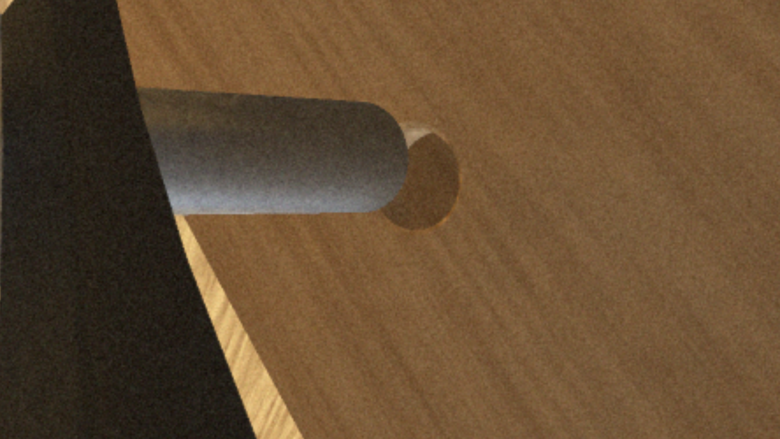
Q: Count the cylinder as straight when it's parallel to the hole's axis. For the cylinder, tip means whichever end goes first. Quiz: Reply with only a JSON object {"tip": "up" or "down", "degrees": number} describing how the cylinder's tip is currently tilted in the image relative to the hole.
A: {"tip": "up", "degrees": 3}
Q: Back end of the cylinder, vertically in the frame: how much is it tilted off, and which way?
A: 3°, down
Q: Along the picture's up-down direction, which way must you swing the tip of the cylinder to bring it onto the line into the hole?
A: Downward
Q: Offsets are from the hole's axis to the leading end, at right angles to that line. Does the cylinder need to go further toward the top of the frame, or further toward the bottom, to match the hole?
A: Further toward the bottom
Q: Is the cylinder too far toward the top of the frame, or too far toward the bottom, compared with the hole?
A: Too far toward the top
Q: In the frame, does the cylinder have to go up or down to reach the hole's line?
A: It has to go down in the frame.
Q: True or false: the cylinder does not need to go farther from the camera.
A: False
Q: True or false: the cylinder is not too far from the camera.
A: True
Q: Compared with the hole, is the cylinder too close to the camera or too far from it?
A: Too close
